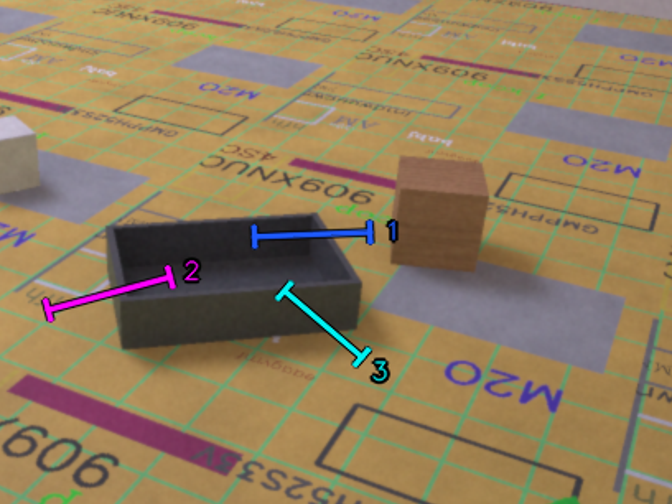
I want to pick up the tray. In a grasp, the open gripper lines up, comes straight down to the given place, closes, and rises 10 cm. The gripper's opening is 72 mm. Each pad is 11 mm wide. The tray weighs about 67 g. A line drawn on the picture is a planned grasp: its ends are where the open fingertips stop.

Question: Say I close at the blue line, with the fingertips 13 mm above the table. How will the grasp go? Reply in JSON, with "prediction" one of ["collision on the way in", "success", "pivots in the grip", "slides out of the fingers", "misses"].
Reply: {"prediction": "collision on the way in"}
